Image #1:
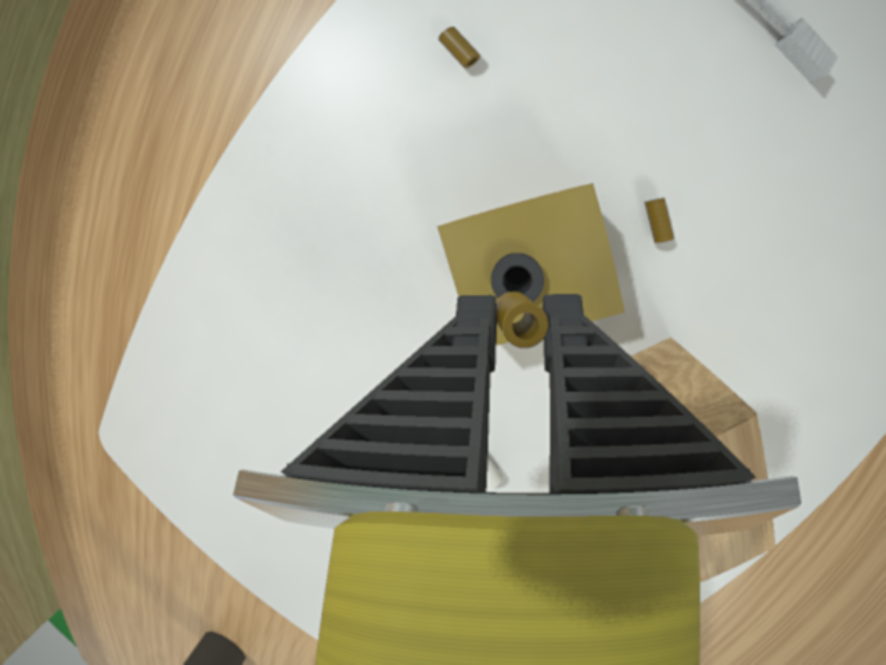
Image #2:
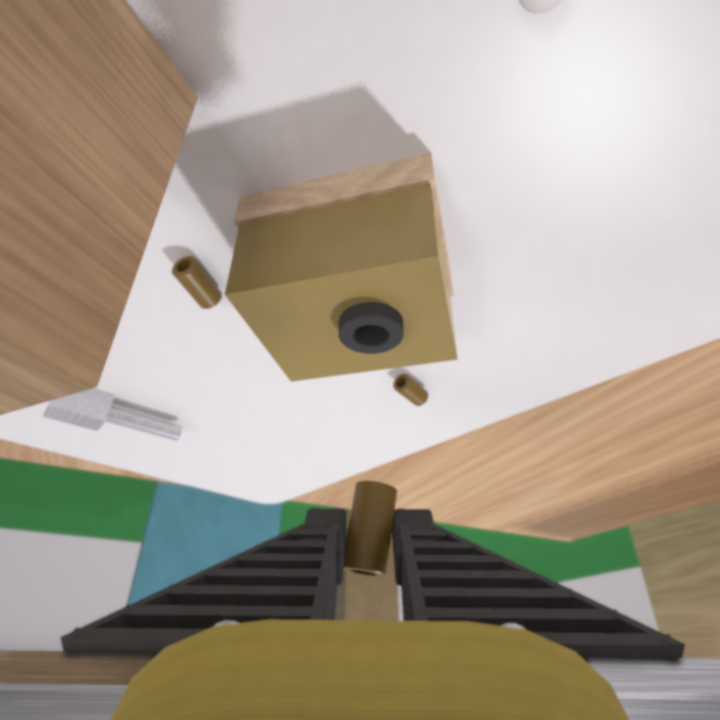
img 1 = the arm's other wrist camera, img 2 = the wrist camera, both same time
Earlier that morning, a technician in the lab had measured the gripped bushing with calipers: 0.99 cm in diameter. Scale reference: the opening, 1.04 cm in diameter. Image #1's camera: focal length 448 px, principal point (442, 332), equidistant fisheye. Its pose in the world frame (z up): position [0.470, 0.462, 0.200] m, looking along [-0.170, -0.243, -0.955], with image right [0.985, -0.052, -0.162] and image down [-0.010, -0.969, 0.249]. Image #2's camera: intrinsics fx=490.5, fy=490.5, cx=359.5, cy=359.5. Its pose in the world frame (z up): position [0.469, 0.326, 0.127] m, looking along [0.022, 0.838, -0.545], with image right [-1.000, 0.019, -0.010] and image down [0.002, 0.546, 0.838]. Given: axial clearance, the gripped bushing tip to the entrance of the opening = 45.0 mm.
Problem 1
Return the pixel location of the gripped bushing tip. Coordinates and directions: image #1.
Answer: (512, 311)

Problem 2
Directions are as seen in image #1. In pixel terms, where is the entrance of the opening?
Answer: (517, 280)

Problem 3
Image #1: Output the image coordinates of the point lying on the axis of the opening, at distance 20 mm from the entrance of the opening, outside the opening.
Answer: (517, 289)

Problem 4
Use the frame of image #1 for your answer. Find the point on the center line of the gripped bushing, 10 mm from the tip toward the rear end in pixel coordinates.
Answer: (519, 318)

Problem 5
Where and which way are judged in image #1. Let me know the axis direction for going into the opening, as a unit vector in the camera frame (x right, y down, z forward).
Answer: [0.16, -0.25, 0.95]

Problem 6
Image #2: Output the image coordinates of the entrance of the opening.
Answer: (370, 336)

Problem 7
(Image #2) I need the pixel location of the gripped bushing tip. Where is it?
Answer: (376, 487)

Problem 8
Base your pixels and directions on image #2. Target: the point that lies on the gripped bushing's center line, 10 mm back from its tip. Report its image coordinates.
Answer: (369, 531)

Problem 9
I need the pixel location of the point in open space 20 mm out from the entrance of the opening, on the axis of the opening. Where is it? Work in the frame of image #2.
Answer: (371, 397)

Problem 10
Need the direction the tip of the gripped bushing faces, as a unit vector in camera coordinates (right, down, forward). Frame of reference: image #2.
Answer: [0.17, -0.85, 0.51]

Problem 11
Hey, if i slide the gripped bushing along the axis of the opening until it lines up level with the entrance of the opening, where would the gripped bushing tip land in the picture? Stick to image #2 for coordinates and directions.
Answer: (375, 333)

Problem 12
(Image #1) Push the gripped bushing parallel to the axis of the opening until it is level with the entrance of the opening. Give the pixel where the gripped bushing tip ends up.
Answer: (514, 285)

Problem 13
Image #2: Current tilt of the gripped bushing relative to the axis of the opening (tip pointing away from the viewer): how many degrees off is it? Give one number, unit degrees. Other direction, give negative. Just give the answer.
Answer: -2

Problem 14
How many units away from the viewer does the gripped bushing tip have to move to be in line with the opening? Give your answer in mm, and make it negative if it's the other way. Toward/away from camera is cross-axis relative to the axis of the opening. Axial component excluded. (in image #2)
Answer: 1.7

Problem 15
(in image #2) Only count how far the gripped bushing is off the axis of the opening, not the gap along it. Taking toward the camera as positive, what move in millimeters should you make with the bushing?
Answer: -1.7 mm

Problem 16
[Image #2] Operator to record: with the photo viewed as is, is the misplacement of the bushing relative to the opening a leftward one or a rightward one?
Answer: Rightward

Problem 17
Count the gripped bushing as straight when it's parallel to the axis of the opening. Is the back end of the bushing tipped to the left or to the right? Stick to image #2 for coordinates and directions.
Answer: left
